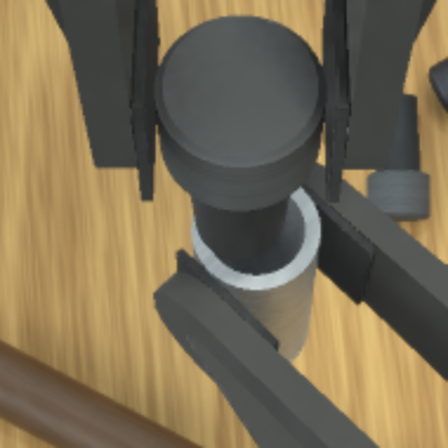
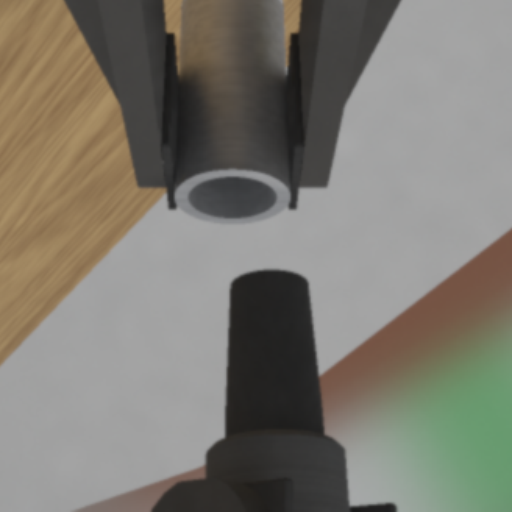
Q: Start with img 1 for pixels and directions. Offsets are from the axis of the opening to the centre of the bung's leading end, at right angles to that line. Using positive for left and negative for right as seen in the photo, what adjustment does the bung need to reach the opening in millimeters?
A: -2 mm
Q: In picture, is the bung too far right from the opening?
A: No
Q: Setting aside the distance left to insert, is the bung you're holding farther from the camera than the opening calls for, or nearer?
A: Nearer
